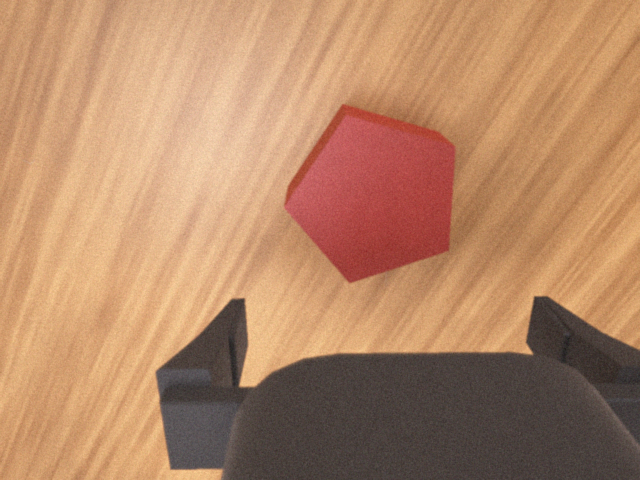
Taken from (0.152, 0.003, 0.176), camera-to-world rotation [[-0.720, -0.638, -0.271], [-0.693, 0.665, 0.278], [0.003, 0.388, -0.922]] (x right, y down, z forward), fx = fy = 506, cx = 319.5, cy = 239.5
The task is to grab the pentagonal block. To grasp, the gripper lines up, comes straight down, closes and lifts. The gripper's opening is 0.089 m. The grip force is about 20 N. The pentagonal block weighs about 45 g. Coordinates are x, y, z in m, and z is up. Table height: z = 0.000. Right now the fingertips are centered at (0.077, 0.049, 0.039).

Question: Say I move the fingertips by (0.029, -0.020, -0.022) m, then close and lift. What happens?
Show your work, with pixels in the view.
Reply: Open fingertips: (227, 196) and (497, 194)
Their height above the table: 0.016 m
Way in: clear.
The fingers overlap it by 0.008 m from their tips.
Width at the pads: 0.053 m
Once gripped, the pads press on it head-on.
Weight: about 45 g
Center of mass: (372, 192), 0.001 m horizontally from the middle of where it's gripped
The pads can hold that.
Answer: It's held firmly, and lifts cleanly.
